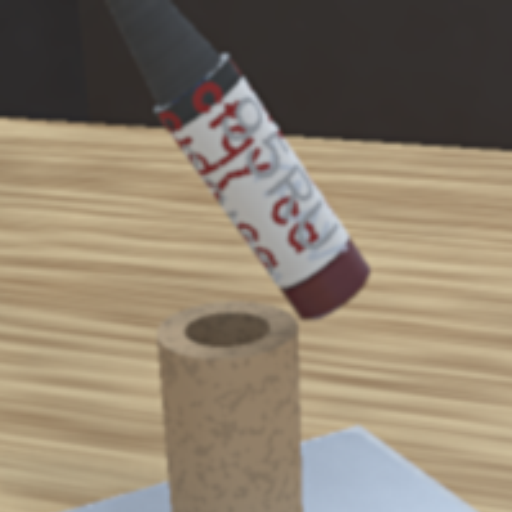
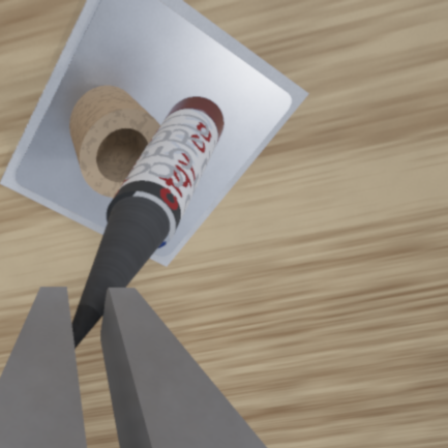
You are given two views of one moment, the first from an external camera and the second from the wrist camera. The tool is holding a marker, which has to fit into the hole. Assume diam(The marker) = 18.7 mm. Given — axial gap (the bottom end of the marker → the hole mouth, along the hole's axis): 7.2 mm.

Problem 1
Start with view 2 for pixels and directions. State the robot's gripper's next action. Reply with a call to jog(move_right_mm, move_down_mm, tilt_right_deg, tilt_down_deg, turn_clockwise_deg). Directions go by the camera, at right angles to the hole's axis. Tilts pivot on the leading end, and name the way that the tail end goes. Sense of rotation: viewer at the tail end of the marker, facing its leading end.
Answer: jog(-21.0, 12.5, 28, -15, 0)
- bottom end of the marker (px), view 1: [337, 296]
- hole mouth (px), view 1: [227, 329]
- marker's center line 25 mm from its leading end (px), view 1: [272, 202]
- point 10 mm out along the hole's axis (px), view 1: [224, 286]
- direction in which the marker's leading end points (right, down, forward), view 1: [0.58, 0.71, 0.39]
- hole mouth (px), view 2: [122, 156]
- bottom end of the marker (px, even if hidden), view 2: [194, 123]
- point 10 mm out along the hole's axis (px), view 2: [128, 164]
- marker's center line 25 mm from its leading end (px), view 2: [172, 163]
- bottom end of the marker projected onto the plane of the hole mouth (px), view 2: [188, 119]
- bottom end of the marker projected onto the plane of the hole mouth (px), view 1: [337, 327]
